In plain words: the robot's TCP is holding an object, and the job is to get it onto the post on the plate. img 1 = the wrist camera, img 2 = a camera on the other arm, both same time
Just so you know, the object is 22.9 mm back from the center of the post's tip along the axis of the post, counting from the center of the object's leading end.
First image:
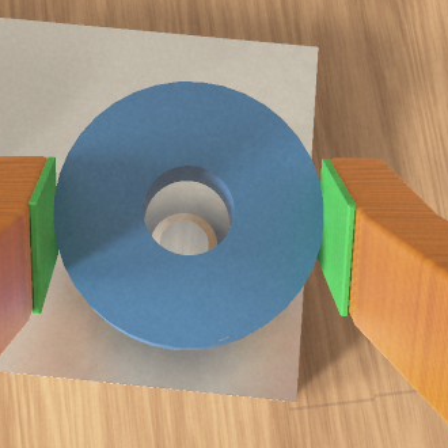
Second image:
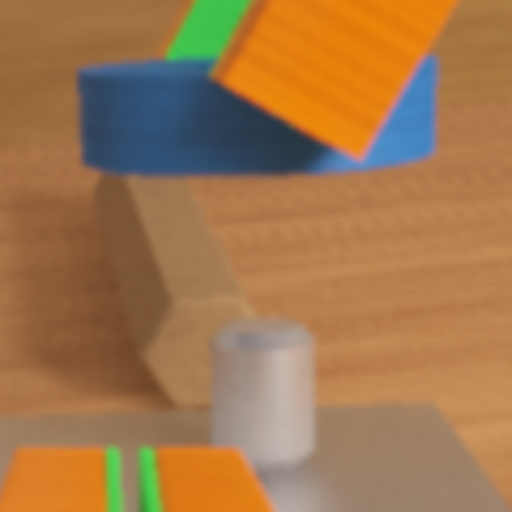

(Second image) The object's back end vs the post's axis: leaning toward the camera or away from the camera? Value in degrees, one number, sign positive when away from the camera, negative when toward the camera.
0.0
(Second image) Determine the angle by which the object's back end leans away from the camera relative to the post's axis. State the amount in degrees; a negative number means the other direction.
0.0
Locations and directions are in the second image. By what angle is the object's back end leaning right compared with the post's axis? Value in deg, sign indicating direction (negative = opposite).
0.0
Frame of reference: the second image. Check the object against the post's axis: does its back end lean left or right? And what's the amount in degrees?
0.0°
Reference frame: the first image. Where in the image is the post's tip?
[184, 244]
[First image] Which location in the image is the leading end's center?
[186, 222]
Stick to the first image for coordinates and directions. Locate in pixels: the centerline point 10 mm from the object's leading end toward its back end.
[188, 212]
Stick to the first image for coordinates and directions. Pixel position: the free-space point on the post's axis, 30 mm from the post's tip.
[187, 218]
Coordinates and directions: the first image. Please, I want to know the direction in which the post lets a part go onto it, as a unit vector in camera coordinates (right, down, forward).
[0.00, 0.24, 0.97]
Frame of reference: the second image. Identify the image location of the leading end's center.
[255, 156]
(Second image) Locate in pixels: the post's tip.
[261, 325]
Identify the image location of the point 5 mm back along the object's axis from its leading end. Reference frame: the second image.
[254, 117]
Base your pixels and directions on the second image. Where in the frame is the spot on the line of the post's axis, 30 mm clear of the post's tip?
[259, 101]
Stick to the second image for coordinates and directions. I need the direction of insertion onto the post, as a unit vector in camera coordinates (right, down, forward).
[0.04, 0.96, 0.29]
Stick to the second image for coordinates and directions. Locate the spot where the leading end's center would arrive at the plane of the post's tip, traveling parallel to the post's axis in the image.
[256, 325]
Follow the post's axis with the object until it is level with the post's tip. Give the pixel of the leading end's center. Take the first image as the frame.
[184, 241]
